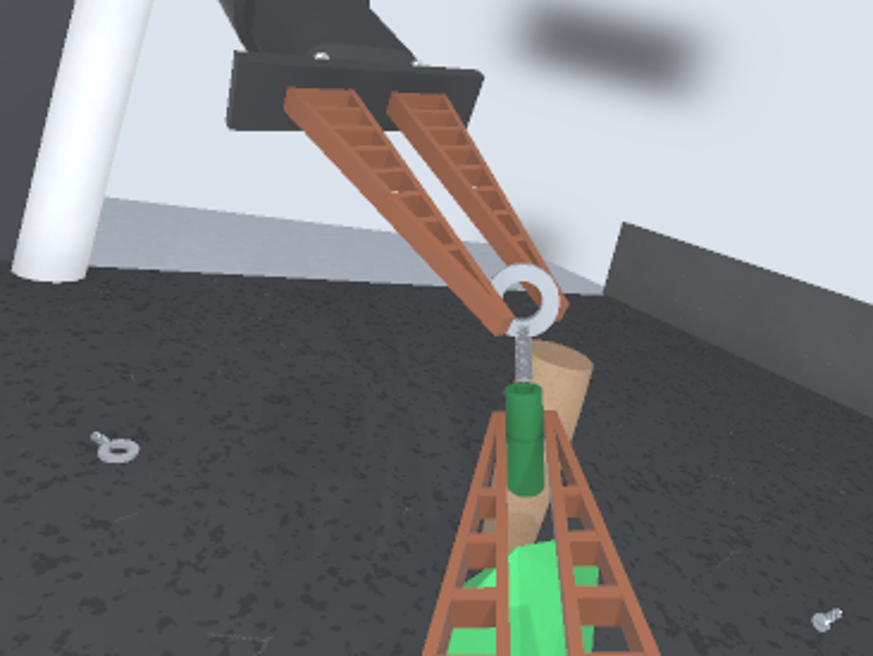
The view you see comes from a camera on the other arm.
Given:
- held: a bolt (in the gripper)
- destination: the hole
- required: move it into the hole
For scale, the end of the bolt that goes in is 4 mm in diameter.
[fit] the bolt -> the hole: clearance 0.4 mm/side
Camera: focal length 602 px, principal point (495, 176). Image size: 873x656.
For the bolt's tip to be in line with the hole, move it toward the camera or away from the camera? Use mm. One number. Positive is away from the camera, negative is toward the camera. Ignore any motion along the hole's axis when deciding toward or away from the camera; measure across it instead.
0.3
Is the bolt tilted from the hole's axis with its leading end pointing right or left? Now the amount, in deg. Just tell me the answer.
0°
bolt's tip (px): (524, 379)
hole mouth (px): (523, 388)
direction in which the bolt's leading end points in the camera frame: [0.03, 1.00, 0.05]
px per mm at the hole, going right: 4.3
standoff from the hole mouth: 2.3 mm
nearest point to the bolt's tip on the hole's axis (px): (523, 378)
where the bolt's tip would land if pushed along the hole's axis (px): (524, 388)
